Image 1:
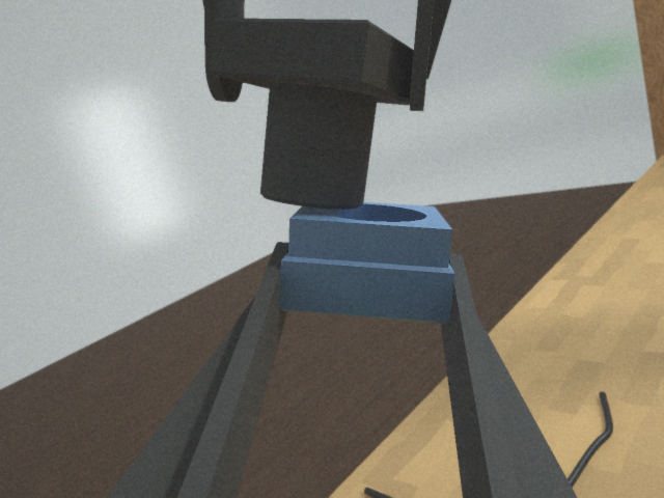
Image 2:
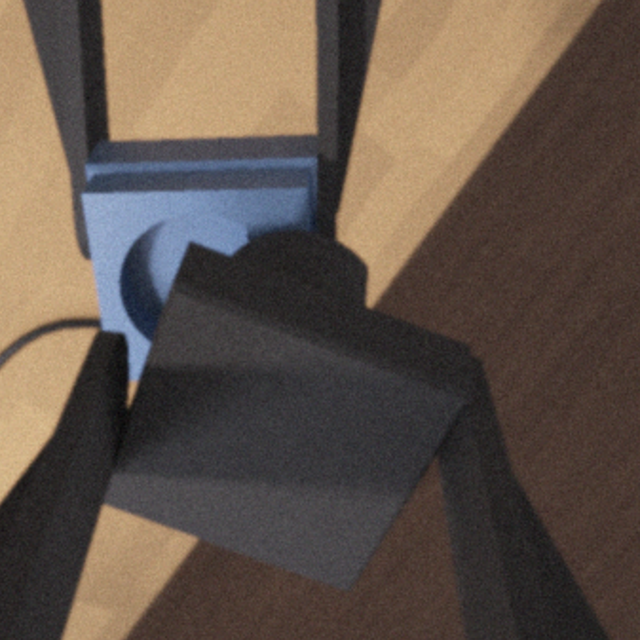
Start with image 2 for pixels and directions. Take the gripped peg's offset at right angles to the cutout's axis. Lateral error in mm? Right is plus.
18 mm
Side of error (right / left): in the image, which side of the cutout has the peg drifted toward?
Right
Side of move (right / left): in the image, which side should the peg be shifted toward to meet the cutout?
Left
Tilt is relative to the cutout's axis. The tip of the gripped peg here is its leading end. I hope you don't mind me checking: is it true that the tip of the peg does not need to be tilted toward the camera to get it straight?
Yes
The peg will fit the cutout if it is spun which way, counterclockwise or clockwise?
counterclockwise
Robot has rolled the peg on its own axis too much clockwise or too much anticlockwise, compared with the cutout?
clockwise
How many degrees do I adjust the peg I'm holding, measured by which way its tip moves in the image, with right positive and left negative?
-3°
